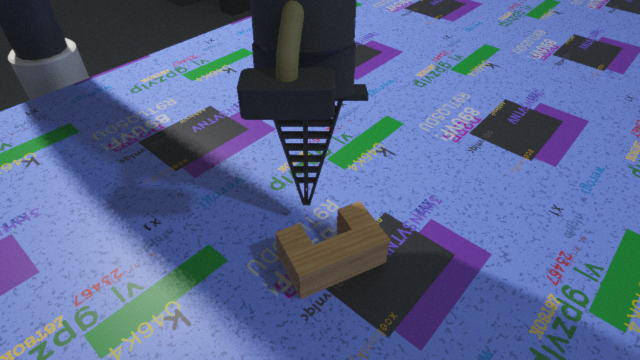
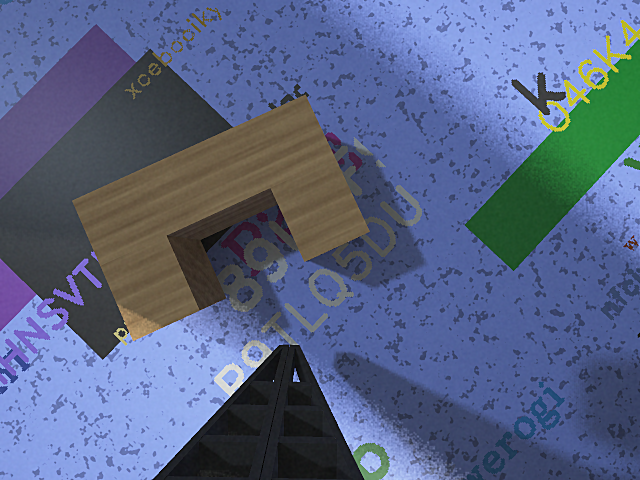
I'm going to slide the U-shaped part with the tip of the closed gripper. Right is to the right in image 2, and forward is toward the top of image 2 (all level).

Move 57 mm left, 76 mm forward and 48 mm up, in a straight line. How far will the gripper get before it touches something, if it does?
All the way

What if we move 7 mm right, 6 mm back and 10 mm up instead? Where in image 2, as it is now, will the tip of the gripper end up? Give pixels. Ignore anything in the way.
(309, 382)
